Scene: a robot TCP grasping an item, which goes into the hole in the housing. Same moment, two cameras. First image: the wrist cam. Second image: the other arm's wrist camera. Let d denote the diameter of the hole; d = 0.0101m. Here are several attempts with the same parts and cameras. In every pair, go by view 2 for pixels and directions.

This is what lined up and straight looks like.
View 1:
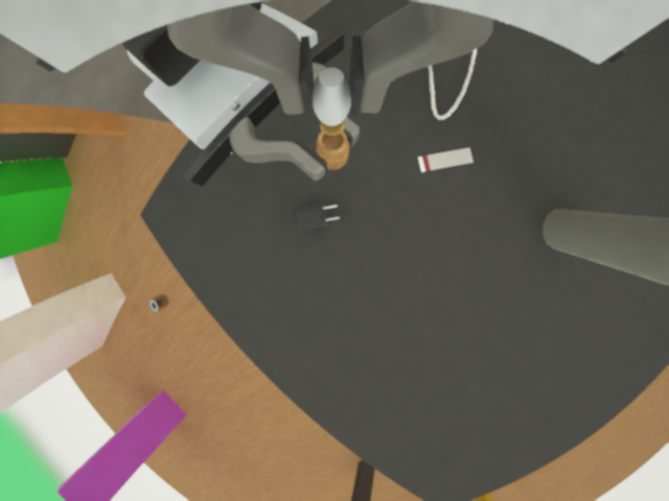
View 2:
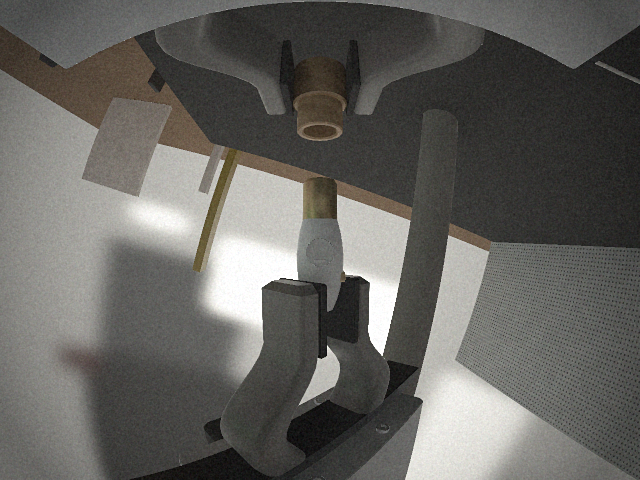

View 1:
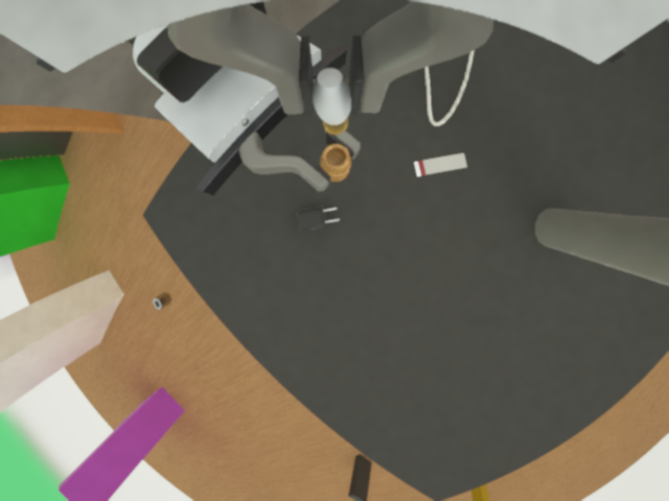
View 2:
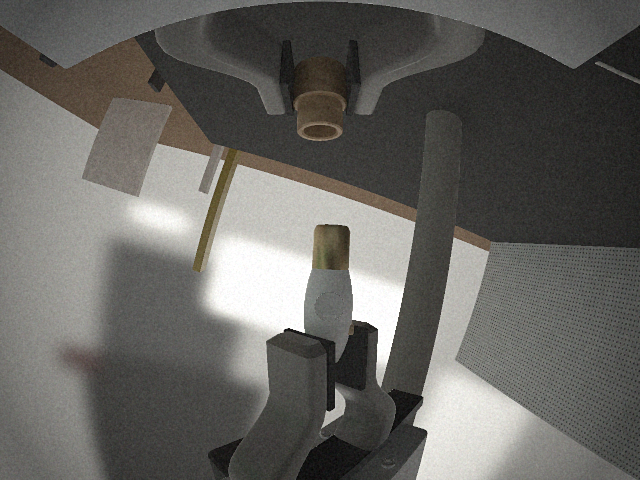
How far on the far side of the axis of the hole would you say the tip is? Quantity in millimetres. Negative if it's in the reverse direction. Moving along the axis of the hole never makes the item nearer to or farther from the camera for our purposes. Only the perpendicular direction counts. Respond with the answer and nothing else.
-3.9

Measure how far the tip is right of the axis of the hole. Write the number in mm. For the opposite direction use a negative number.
3.4

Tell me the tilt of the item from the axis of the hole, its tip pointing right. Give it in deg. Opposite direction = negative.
3

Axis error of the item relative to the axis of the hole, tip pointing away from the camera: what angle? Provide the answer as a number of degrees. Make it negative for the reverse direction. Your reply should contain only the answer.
3
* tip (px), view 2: x=332, y=226
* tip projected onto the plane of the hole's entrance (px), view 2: x=331, y=127
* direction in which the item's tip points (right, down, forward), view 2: [0.05, -1.00, 0.06]
